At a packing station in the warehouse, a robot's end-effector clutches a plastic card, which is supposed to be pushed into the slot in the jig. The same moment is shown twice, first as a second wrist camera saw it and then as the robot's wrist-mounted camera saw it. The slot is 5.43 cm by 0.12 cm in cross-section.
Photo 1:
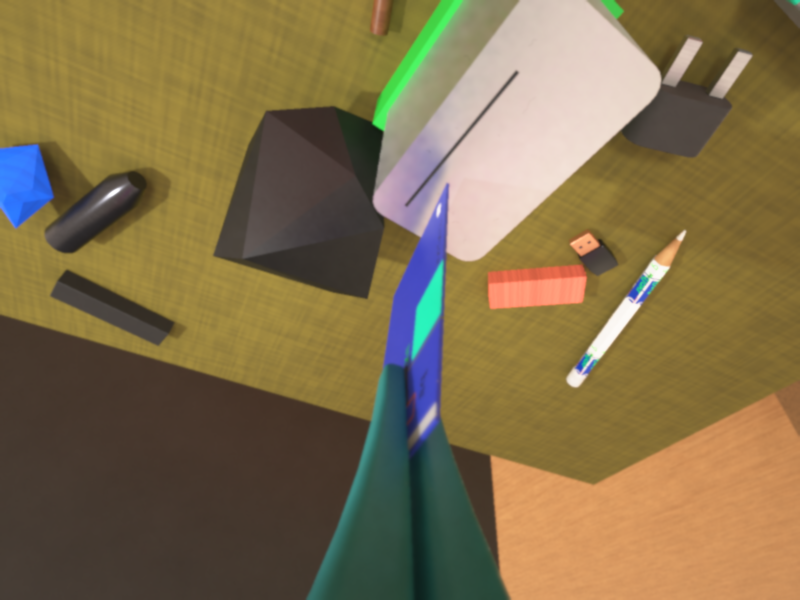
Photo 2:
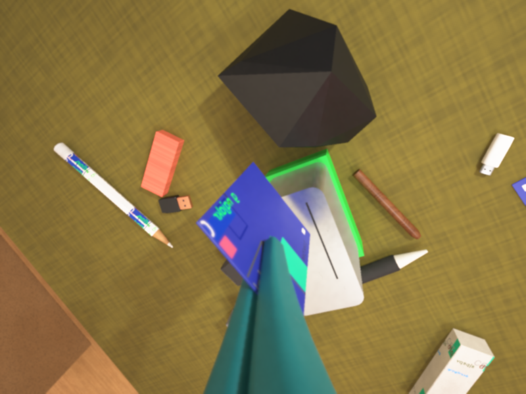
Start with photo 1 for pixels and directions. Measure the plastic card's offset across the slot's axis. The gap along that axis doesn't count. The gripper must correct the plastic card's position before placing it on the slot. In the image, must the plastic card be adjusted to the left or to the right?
To the right
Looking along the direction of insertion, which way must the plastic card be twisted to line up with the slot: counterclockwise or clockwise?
clockwise
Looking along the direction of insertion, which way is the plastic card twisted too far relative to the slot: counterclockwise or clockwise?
counterclockwise
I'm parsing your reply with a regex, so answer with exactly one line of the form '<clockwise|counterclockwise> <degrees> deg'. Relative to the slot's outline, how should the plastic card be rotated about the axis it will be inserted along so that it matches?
clockwise 15.3 deg
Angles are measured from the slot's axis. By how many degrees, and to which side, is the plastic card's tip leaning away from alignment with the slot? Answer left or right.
2.2 degrees, right
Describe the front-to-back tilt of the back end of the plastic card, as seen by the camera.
Leaning toward the camera
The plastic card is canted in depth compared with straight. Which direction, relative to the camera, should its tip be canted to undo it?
Toward the camera
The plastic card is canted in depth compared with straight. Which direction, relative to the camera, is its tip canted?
Away from the camera
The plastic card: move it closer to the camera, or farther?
Closer
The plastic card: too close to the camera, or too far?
Too far
